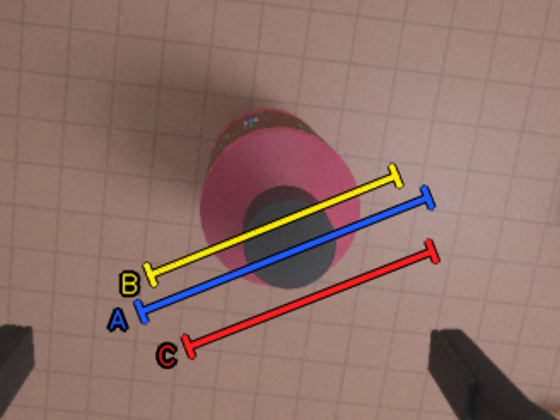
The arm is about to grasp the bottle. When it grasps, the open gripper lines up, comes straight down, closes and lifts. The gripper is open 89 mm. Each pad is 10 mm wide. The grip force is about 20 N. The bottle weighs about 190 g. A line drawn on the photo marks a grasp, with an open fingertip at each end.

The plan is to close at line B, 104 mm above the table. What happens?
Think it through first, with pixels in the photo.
Open fingertips: [150, 274] and [395, 176]
Way in: clear.
The fingers overlap it by 21 mm from their tips.
Width at the pads: 28 mm
Once gripped, the pads press on it about 20° from head-on.
Weight: about 190 g
Center of mass: [273, 188], 1 mm horizontally from the middle of where it's gripped
The pads can hold that.
Answer: It's held firmly, and lifts cleanly.
